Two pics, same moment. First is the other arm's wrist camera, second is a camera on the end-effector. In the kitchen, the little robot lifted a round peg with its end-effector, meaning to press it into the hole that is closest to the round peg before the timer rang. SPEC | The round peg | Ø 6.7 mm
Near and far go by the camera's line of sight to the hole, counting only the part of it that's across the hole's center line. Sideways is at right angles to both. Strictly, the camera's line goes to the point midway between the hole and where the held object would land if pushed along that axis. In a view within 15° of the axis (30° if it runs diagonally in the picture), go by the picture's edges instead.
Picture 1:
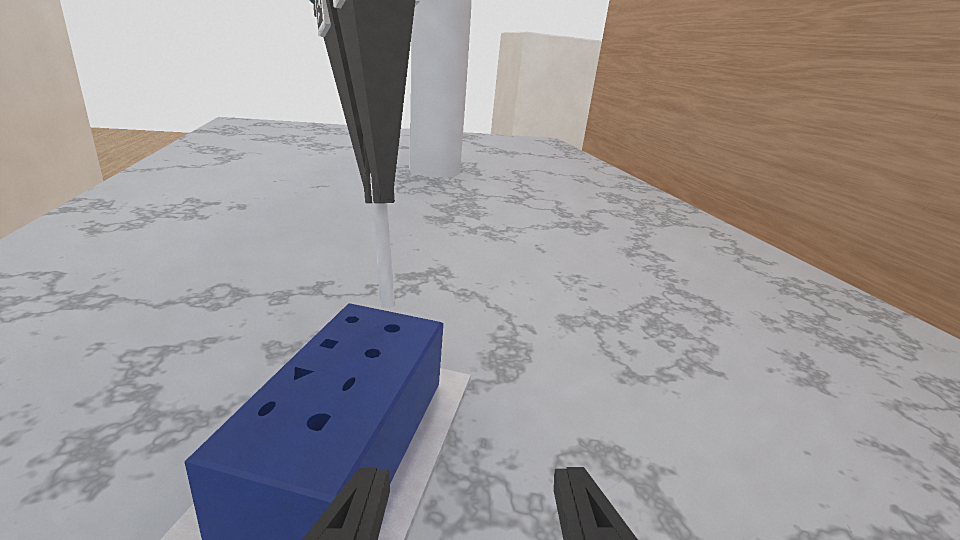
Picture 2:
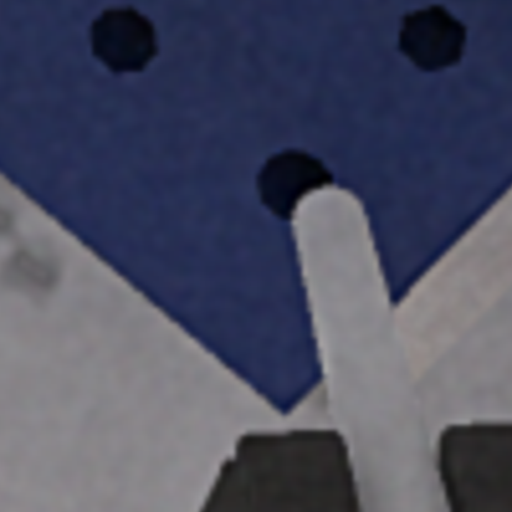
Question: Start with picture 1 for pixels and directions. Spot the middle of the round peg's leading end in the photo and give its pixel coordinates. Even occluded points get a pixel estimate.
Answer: (387, 306)
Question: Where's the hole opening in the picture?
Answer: (392, 328)
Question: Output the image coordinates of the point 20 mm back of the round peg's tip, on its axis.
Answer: (384, 264)
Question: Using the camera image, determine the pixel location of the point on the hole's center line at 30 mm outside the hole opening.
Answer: (393, 270)
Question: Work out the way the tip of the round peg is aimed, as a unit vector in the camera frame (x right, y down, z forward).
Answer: [0.05, 0.99, 0.17]
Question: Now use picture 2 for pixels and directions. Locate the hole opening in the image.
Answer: (295, 187)
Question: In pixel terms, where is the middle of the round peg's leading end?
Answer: (329, 220)
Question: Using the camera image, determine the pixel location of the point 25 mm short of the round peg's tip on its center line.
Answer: (357, 336)
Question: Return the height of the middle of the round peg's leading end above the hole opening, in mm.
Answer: 9.2
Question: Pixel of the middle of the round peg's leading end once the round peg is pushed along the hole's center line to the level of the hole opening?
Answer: (348, 184)
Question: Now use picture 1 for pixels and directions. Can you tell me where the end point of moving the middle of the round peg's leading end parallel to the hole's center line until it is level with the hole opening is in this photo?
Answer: (387, 322)
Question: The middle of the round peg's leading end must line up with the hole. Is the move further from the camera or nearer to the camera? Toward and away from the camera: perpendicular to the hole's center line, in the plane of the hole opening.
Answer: Nearer
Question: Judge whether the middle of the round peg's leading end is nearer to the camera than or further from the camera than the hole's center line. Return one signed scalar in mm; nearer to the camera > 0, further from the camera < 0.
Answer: -4.8
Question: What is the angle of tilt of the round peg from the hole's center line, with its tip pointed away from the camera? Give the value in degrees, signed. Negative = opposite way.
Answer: -16
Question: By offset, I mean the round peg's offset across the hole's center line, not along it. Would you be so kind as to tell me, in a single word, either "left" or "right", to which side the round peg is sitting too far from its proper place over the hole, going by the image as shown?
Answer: left
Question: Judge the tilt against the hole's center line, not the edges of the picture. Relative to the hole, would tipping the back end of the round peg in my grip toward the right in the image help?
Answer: Yes
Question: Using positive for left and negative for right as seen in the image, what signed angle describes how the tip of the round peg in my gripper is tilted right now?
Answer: -5°
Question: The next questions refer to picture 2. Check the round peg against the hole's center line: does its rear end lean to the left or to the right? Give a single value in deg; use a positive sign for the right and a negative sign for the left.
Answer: 15
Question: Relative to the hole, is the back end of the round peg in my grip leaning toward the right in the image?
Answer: Yes
